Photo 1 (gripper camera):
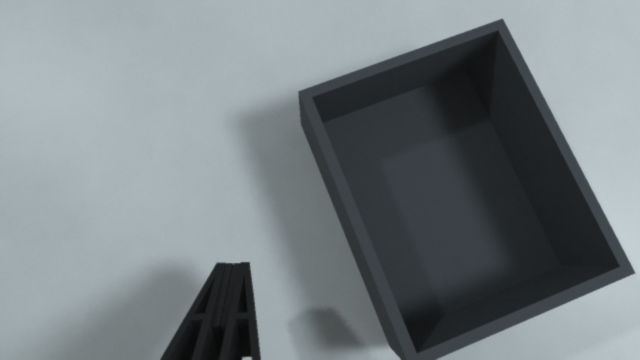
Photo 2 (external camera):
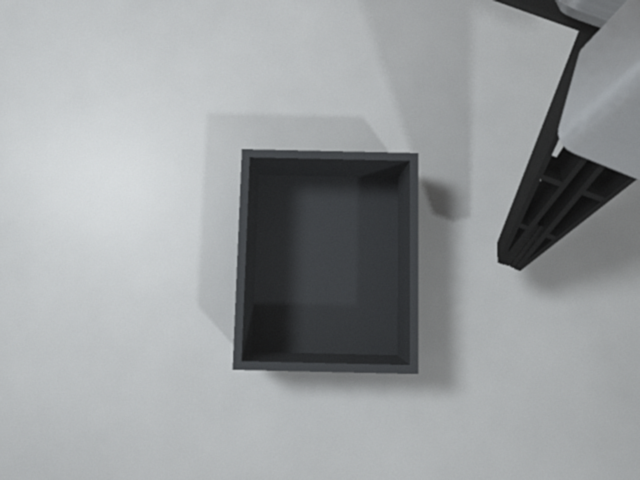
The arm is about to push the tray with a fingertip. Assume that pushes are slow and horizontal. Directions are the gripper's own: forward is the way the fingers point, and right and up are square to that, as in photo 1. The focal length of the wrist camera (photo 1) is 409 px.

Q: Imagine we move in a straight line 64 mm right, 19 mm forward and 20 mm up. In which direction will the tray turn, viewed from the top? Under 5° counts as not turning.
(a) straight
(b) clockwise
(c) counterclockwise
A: a
